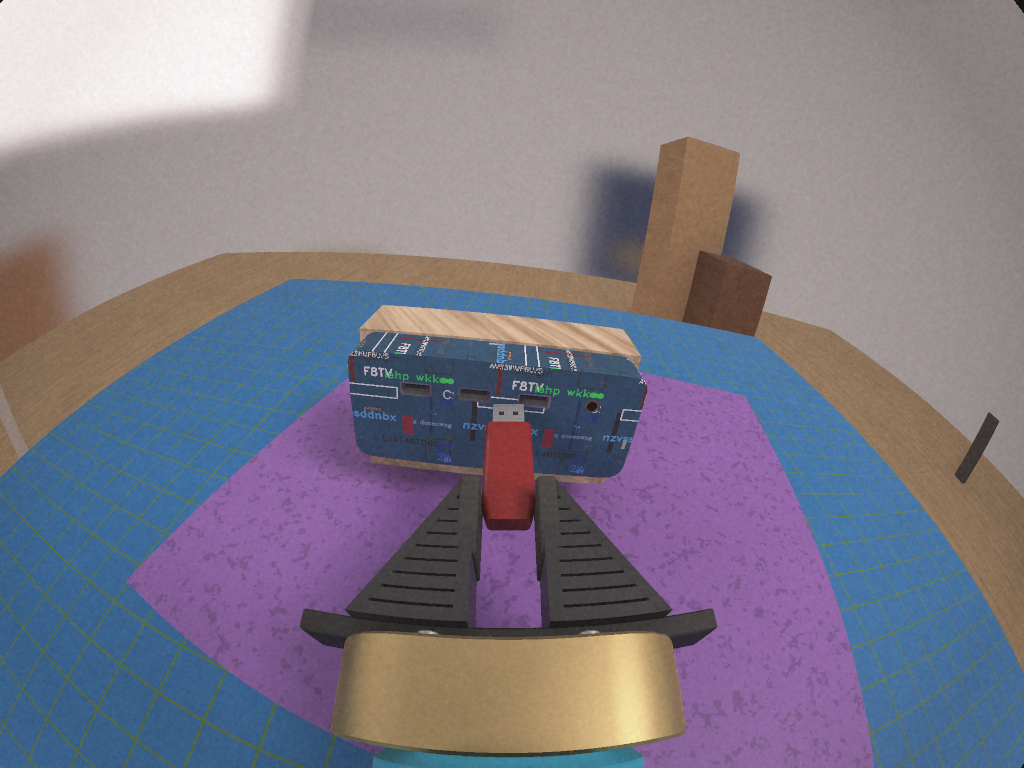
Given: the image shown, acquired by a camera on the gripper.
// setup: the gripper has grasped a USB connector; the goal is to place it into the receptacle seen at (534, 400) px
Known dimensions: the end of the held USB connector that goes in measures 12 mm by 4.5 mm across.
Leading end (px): (508, 407)
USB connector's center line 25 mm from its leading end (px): (508, 455)
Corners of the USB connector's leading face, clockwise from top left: (493, 403), (523, 403), (523, 412), (493, 412)
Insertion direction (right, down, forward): [0.01, -0.48, 0.87]
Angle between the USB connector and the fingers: 0°
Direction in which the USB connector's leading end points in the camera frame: [0.00, -0.63, 0.78]
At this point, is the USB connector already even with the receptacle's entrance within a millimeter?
No
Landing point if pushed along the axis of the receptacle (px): (508, 397)
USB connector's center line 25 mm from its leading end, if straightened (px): (507, 446)
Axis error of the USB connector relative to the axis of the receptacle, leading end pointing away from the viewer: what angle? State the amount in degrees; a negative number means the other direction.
-10
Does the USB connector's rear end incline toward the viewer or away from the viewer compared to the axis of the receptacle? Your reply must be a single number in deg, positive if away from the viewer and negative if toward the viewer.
10
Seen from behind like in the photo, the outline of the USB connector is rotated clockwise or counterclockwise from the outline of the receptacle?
counterclockwise
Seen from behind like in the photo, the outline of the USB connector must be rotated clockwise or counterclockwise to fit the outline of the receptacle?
clockwise
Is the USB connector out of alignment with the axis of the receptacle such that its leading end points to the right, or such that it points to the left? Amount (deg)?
0°
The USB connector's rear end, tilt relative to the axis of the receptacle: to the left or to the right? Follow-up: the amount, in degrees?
0°
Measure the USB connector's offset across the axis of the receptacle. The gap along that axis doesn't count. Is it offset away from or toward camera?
Toward
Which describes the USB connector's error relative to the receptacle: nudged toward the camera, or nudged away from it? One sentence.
It's nudged toward the camera.
